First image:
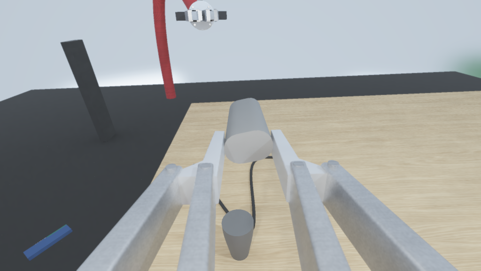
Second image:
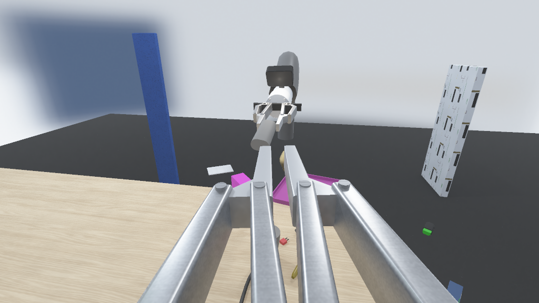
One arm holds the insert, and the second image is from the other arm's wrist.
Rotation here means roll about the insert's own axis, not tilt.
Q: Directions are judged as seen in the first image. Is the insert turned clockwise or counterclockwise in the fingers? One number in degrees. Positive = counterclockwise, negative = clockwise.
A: +11
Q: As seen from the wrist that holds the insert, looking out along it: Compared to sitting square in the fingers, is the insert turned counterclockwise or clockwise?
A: Counterclockwise
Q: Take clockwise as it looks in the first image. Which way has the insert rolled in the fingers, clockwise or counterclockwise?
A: Counterclockwise
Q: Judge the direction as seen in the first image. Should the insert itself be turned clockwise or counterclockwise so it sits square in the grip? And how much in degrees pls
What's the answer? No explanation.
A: 11° clockwise
